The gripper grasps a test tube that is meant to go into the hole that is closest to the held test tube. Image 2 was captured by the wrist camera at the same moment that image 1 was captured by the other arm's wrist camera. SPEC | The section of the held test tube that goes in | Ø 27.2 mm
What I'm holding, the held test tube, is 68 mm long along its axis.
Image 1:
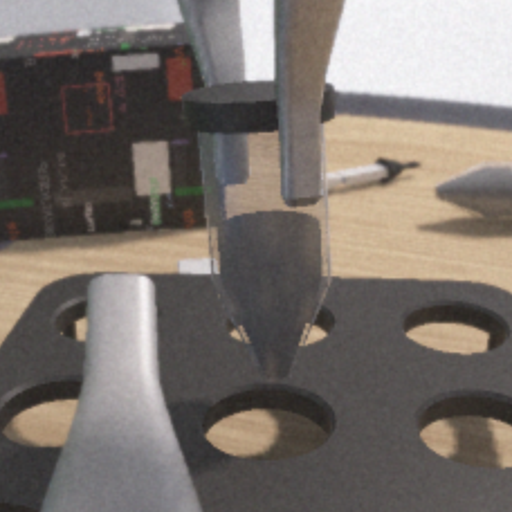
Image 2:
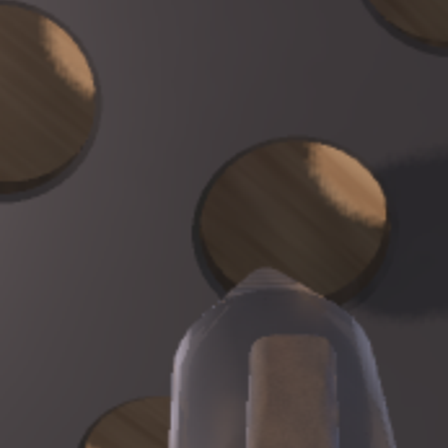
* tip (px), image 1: (276, 376)
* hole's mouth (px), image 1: (266, 418)
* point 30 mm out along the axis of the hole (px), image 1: (267, 304)
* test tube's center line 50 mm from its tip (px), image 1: (264, 170)
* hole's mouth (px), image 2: (295, 234)
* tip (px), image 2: (265, 287)
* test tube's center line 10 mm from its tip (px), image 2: (269, 320)
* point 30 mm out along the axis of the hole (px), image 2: (307, 319)
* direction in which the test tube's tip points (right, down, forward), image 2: [-0.07, -0.64, 0.76]
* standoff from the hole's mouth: 7.4 mm
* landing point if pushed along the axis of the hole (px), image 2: (264, 267)
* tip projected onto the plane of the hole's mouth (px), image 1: (276, 402)
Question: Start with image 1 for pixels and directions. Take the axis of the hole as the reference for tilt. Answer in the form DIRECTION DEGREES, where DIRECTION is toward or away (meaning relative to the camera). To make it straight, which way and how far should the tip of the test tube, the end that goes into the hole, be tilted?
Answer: away 4
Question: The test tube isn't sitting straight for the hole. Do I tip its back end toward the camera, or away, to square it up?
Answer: Toward
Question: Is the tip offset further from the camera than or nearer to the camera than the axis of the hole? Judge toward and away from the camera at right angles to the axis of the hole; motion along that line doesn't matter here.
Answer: further
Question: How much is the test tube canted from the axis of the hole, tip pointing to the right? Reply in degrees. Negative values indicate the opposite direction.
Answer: 3
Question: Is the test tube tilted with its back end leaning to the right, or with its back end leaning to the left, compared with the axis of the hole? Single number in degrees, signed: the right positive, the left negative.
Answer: -3
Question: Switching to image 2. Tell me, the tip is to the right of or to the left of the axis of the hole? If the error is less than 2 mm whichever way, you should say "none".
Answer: left
